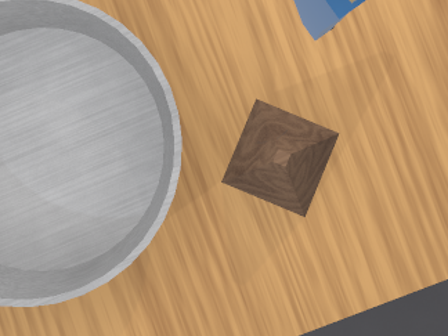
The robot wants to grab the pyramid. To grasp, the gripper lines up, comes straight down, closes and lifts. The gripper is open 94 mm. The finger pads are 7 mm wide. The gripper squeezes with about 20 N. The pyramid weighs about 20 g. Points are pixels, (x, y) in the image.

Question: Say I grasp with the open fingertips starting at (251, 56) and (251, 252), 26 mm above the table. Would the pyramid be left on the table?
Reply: Yes
